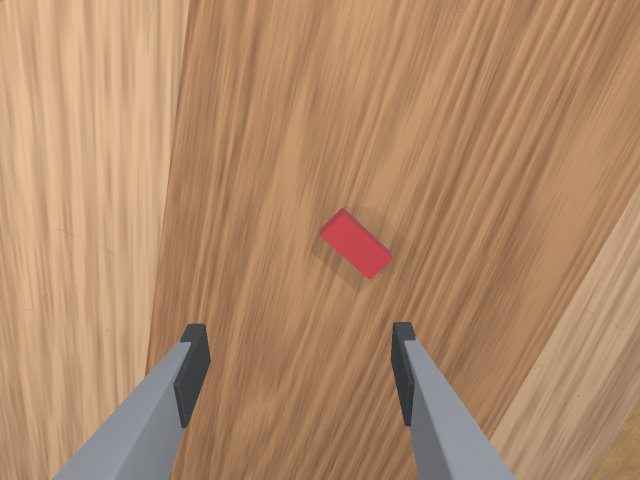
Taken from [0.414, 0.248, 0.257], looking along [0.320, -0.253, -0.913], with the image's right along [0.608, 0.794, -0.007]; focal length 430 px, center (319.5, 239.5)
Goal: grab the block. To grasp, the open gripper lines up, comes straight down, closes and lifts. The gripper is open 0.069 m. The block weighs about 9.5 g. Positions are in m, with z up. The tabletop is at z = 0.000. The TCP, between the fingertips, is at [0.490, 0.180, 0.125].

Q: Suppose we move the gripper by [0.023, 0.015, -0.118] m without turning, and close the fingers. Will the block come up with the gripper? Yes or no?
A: Yes
